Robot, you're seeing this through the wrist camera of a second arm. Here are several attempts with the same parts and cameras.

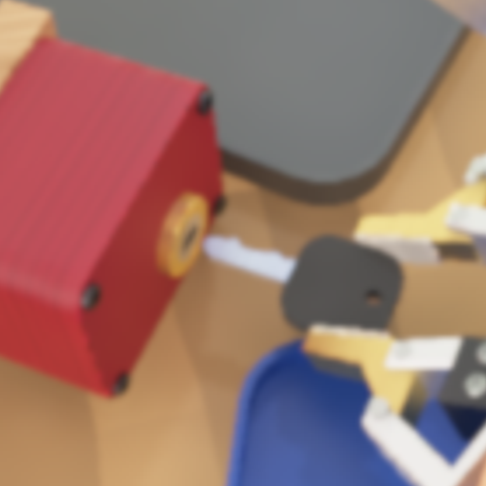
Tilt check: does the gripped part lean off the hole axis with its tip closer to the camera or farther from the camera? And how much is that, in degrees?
0°

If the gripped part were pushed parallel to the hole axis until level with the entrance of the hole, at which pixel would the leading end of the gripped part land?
[189, 237]

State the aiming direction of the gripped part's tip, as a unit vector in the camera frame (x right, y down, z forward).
[-0.91, -0.32, 0.25]

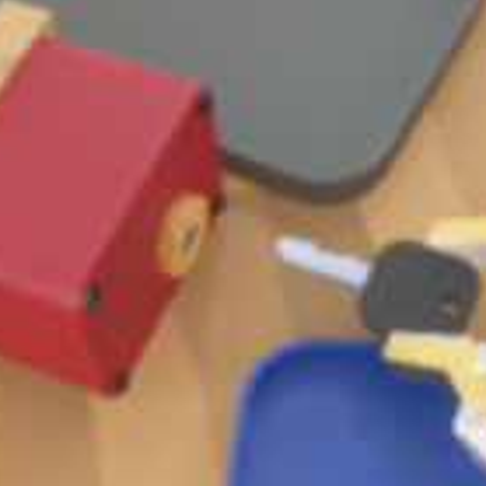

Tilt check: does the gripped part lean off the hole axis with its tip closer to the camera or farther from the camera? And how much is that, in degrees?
Closer, 2°

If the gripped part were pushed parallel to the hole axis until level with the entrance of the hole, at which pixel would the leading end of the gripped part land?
[200, 218]

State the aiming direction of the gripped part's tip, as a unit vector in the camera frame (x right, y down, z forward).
[-0.91, -0.34, 0.22]

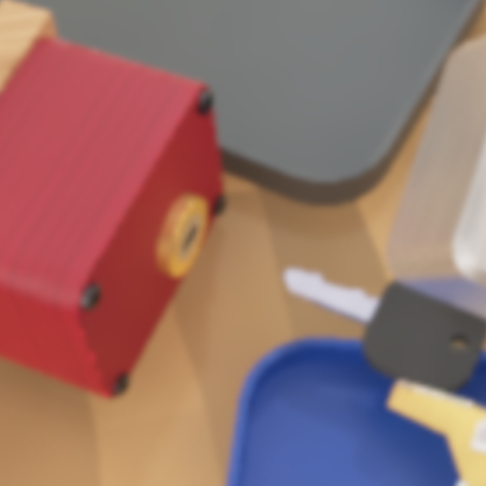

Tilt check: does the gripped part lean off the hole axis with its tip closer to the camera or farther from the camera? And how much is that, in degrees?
0°

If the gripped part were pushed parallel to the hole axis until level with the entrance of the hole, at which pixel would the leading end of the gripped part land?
[187, 241]

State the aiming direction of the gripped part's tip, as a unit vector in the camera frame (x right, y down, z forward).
[-0.89, -0.36, 0.26]

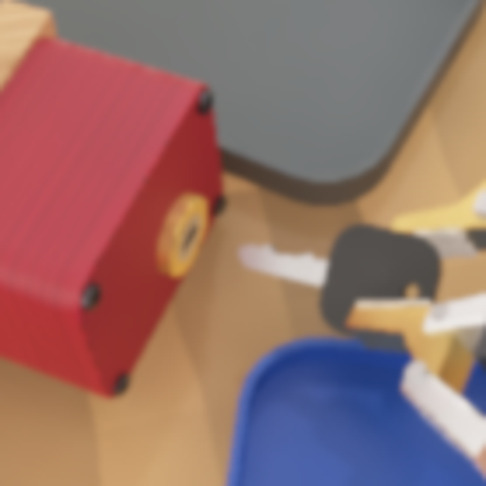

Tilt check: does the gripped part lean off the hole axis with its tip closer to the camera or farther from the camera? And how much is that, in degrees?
Farther, 9°

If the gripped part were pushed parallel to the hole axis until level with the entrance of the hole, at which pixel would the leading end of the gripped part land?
[190, 233]

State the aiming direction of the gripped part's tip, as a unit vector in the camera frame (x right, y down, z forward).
[-0.89, -0.22, 0.41]

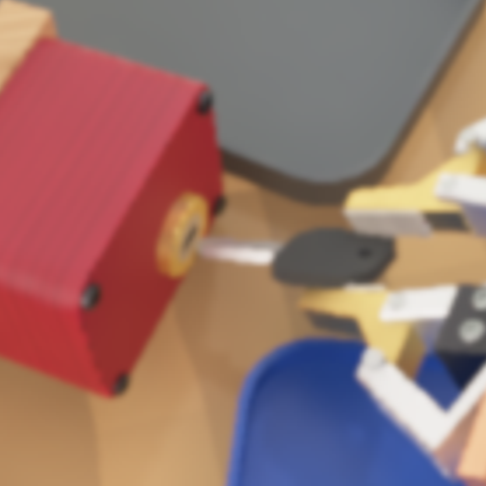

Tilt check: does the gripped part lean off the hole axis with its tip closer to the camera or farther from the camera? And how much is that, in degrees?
Farther, 12°

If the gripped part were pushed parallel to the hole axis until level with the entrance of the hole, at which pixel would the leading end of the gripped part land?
[190, 241]

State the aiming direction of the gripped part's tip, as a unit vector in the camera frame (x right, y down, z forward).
[-0.89, -0.09, 0.44]

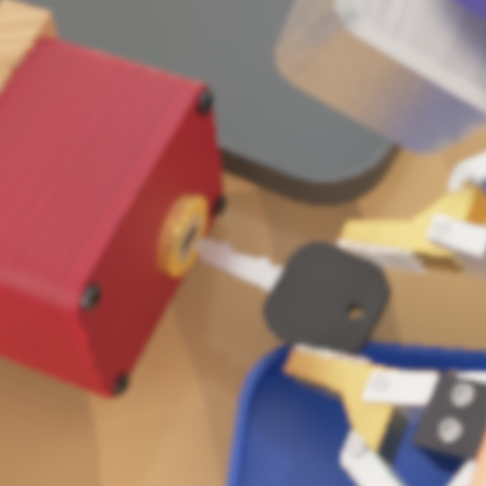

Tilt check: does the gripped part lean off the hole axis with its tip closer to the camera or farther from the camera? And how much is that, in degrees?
Farther, 7°

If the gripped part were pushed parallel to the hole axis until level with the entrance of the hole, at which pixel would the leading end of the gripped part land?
[190, 242]

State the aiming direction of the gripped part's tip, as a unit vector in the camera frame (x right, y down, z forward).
[-0.85, -0.37, 0.38]

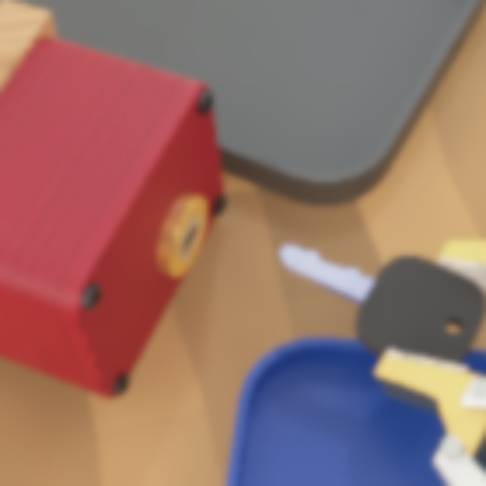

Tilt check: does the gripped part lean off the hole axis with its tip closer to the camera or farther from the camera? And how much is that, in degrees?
Farther, 2°

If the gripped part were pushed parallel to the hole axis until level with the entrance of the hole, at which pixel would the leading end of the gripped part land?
[189, 220]

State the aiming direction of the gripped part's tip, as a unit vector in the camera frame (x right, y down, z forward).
[-0.87, -0.40, 0.29]

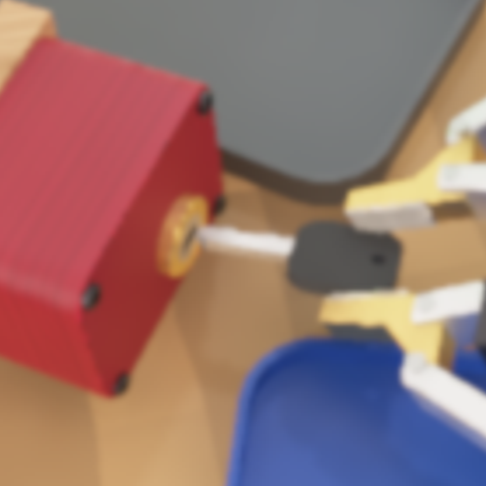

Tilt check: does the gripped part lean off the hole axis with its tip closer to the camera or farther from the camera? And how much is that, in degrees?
Closer, 6°

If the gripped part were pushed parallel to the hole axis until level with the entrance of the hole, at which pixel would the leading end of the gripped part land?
[188, 230]

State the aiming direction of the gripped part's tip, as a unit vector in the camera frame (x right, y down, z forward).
[-0.97, -0.17, 0.16]
